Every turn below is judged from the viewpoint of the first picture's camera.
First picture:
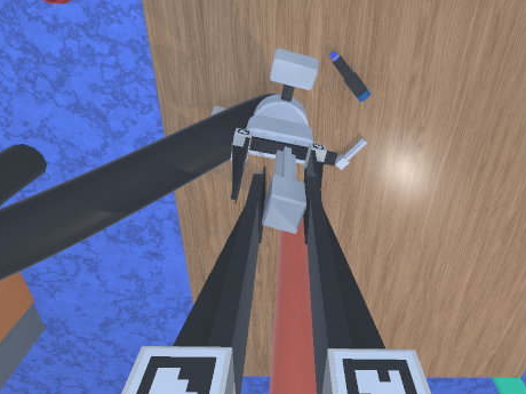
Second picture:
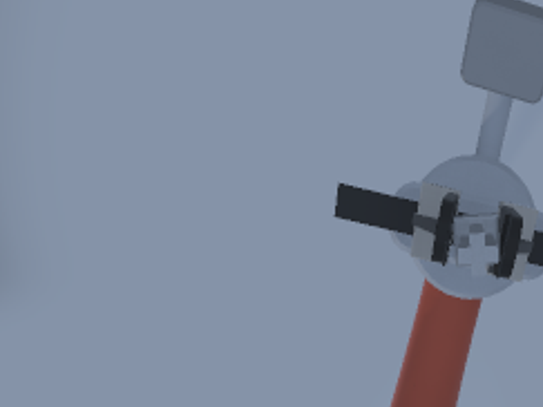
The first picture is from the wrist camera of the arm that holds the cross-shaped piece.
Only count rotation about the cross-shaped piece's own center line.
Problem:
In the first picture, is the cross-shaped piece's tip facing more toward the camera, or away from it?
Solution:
away
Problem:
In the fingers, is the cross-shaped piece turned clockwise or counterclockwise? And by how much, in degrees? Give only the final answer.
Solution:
clockwise, 16°
